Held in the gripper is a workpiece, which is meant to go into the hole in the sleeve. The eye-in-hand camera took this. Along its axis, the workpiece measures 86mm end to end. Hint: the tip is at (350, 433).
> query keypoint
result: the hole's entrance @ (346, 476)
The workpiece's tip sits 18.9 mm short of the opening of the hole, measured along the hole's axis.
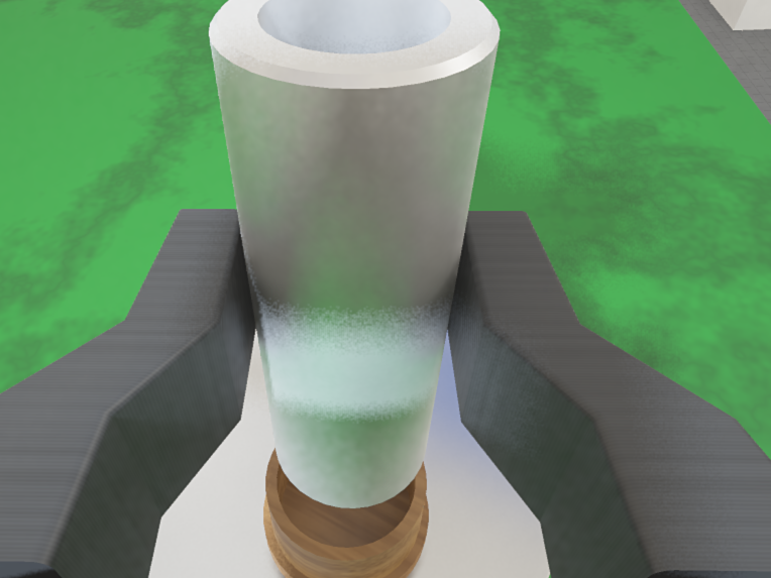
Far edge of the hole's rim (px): (346, 416)
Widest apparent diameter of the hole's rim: 138 px
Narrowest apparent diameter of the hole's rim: 130 px
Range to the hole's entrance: 14.6 cm
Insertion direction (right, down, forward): [0.00, 0.73, 0.68]
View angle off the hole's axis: 27 degrees
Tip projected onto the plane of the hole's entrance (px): (350, 477)
